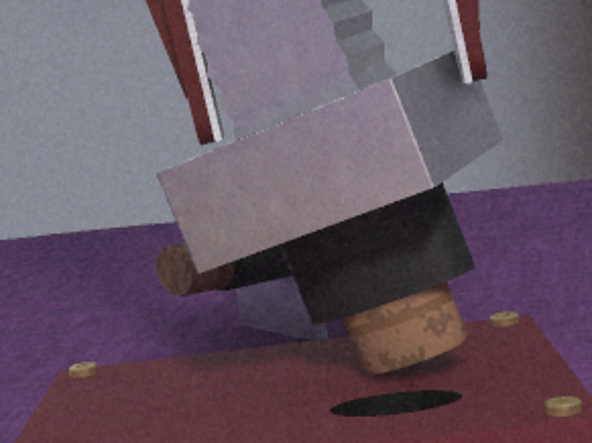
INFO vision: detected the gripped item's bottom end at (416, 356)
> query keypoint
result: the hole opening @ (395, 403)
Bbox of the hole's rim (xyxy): [330, 390, 461, 416]
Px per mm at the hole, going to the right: 6.2
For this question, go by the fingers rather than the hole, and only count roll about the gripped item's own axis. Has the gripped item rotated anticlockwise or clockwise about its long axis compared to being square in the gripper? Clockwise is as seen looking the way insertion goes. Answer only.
Clockwise
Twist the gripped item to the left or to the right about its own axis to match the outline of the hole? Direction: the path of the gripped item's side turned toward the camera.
Right
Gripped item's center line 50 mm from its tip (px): (306, 82)
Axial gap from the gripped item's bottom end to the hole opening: 3 mm
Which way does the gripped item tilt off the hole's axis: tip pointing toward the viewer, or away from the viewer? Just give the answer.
Toward
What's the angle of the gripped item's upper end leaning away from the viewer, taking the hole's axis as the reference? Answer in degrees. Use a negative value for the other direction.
2.4
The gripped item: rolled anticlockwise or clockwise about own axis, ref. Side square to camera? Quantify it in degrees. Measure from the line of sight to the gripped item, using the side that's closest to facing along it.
Clockwise, 22.2 degrees
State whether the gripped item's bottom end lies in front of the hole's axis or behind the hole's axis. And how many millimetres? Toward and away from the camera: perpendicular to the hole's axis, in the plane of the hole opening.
Behind, 18 mm
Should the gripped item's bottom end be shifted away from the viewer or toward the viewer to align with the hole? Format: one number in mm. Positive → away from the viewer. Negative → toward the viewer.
-18
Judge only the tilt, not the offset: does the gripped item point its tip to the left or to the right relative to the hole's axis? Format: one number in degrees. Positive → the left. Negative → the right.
-15.2
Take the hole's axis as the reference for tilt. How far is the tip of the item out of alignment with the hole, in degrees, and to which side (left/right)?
15.2 degrees, right
